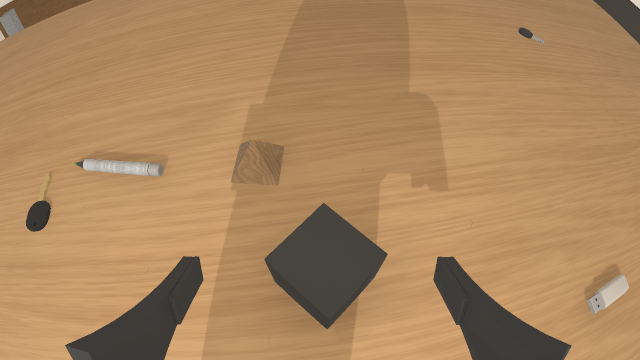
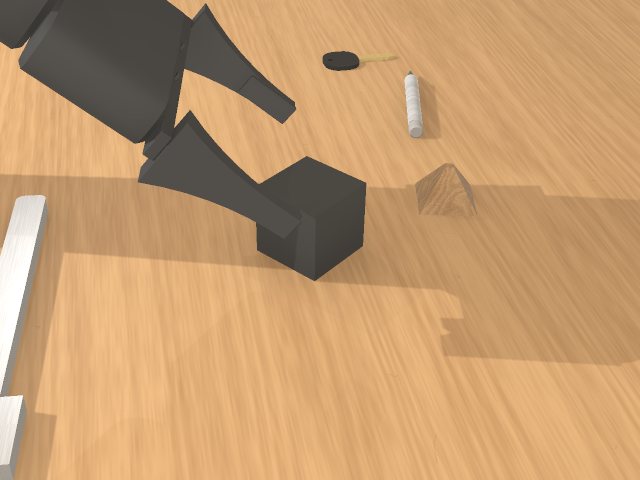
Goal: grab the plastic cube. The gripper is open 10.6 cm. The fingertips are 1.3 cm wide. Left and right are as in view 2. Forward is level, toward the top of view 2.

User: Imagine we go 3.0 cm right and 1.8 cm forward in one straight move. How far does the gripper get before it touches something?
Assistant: All the way
